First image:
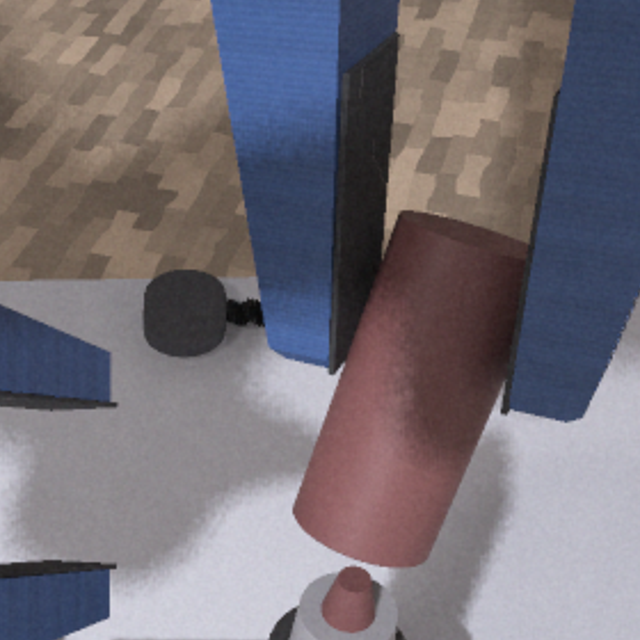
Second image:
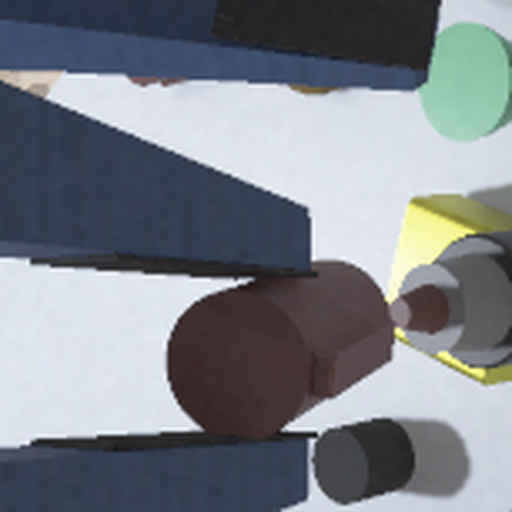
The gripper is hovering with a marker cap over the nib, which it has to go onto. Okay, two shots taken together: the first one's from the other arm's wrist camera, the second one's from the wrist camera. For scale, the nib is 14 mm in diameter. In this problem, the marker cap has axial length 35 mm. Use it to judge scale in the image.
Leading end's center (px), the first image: (359, 532)
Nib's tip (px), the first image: (354, 579)
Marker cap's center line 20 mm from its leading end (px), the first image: (423, 371)
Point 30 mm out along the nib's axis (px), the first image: (390, 402)
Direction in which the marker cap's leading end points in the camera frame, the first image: [-0.24, 0.86, 0.44]
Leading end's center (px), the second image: (330, 321)
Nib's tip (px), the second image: (398, 313)
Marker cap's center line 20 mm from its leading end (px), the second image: (281, 345)
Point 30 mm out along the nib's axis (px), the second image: (230, 338)
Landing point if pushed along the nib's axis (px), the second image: (387, 313)
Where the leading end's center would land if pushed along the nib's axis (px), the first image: (348, 589)
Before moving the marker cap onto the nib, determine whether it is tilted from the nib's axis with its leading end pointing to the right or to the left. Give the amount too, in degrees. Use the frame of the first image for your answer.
Left, 9°
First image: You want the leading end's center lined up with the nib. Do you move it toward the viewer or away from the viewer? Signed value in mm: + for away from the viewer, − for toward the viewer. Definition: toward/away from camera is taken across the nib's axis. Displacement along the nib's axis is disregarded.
1.8
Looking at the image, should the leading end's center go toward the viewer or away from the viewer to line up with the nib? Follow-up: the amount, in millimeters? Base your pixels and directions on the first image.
Away, 1.8 mm
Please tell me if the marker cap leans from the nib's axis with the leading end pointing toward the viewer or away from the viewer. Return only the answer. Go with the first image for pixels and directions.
Toward
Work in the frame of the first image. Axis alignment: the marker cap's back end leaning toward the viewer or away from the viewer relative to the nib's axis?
Away
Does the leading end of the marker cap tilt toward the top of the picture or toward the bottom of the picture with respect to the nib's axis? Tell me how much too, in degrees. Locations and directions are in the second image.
Up, 5°
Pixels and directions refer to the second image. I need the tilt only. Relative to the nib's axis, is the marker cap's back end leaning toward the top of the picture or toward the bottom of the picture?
Down
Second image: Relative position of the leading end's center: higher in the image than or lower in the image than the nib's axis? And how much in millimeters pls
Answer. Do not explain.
Higher, 0.2 mm
